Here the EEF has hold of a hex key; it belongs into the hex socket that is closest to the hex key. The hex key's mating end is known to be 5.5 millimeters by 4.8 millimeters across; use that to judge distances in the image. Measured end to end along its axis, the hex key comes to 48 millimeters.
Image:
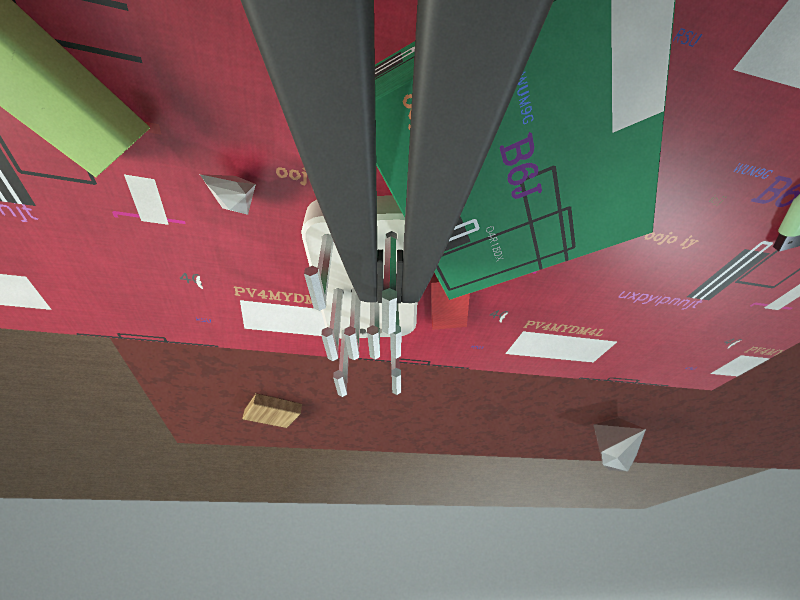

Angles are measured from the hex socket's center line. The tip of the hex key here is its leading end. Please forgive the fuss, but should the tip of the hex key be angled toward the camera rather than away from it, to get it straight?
No
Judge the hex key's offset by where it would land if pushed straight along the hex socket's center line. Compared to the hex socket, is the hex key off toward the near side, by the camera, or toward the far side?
Toward the near side, 3.2 mm.
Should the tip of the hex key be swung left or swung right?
It should be swung left.
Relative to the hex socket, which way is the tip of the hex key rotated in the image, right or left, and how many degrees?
Right, 3 degrees
